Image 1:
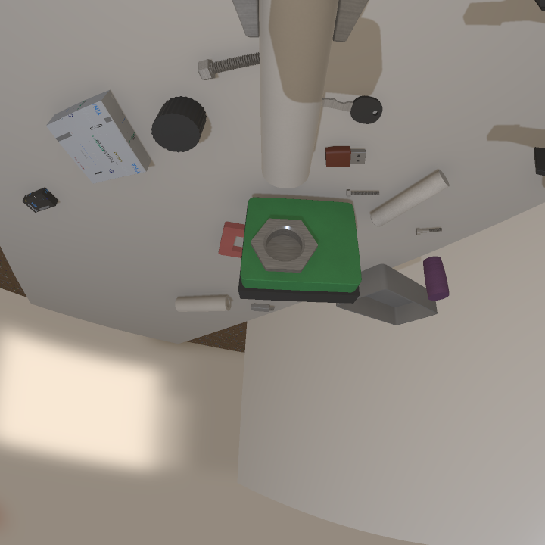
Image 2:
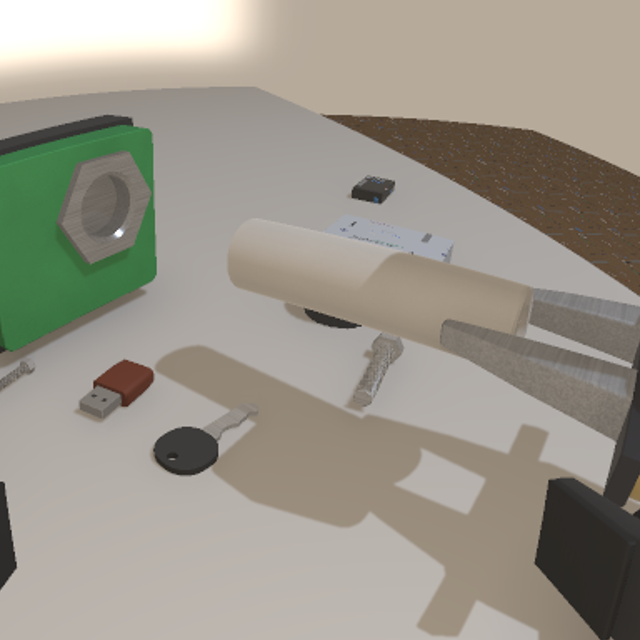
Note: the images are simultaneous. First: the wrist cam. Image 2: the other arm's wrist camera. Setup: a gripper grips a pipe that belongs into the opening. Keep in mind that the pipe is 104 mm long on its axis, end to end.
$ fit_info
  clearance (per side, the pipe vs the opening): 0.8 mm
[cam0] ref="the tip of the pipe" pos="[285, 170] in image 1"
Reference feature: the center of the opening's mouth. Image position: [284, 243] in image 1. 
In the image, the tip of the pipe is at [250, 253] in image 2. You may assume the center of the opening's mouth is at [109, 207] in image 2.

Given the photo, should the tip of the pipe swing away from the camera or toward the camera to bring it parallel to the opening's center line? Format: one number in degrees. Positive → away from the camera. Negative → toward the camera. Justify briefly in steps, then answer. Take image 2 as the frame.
If it were straight, the pipe would be seen about 57° from end-on
It's seen about 55° from end-on
Its back end leans 57 - 55 = 2° toward the camera, so its tip points away from the camera
Final answer: -2
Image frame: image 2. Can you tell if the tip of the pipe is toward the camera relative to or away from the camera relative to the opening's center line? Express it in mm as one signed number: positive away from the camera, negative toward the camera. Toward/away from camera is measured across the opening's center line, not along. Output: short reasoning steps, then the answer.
Image 2: tip at [250, 253], opening at [109, 207]
Image 1: tip at [285, 170], opening at [284, 243]
Let g be the gap along the axis, d the offset away from image 2's camera, and s the offset downward in image 2
s ≈ 1.6 mm
In image 2 it looks 55.6 mm out along the axis: 0.68 g + 0.73 d = 55.6
In image 1 it looks -3.1 mm across the axis (right is positive): -0.91 d + 0.41 s = -3.1
Solving: g = 77.3 mm, d = 4.1 mm
Final answer: +4.1
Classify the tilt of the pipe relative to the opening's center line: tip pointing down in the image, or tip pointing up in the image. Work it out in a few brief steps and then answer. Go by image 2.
Tip at [250, 253]
50 mm back along its center line: [368, 284]
If it were straight, that would be at [367, 293]
The difference has a component of 8.7 px up in the image
At about 2.93 px/mm, that's 8.7 / 2.93 = 3.0 mm
Its back end leans asin(3.0 / 50) = 3° that way, so its tip points down in the image
Final answer: down
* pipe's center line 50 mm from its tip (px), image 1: [291, 100]
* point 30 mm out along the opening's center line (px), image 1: [286, 221]
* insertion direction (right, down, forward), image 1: [-0.01, 0.43, 0.90]
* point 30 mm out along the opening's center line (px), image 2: [156, 220]
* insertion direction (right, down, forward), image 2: [-0.80, -0.37, 0.47]
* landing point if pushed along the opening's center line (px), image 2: [114, 212]
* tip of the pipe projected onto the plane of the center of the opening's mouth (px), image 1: [280, 239]
